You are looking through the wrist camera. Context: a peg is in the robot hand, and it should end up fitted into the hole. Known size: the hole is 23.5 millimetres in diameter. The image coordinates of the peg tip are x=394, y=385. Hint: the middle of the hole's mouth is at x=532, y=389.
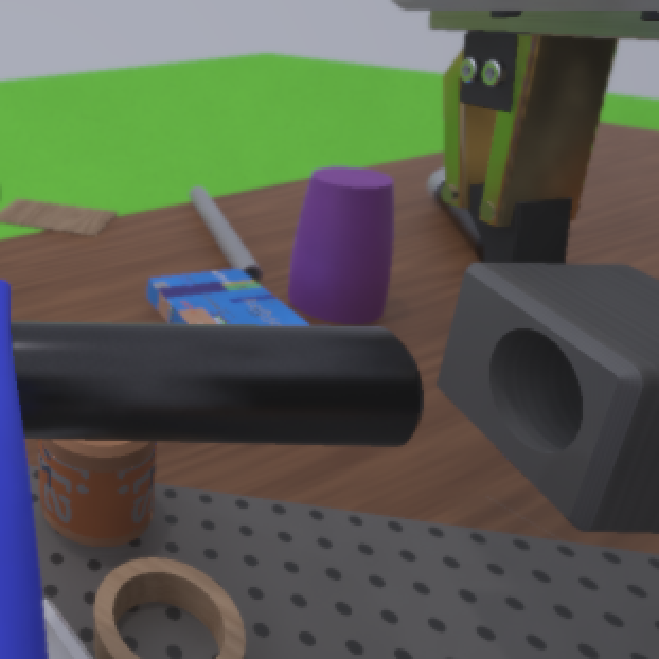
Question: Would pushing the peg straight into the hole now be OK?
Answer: Yes. It's lined up and straight, so push it straight in.
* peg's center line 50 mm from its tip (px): x=140, y=380
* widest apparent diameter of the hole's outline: 130 px
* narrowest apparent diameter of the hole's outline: 86 px
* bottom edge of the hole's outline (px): x=544, y=452
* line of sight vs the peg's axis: 61.7 deg
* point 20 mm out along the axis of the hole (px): x=427, y=386
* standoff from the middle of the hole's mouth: 26 mm
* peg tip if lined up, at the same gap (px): x=395, y=386
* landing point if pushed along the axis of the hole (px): x=531, y=388
